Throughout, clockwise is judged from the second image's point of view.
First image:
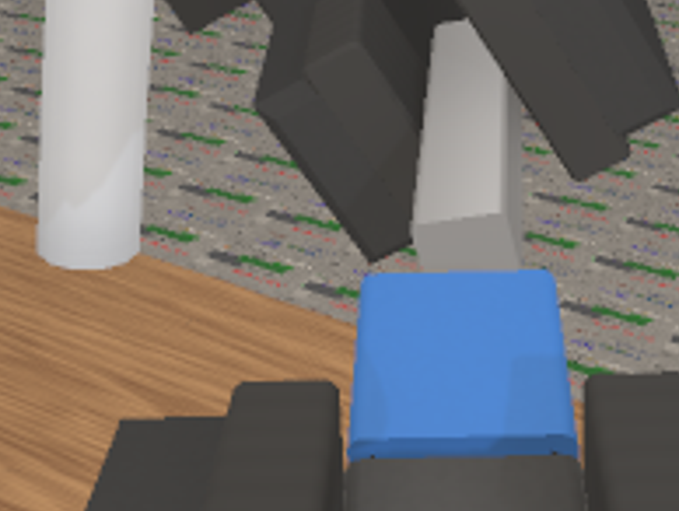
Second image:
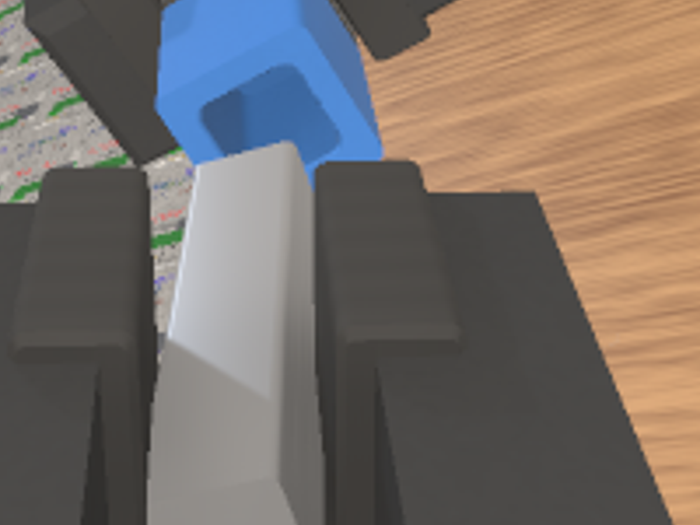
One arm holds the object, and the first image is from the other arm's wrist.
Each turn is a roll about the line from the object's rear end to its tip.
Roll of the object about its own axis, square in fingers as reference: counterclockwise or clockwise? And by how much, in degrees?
18° counterclockwise
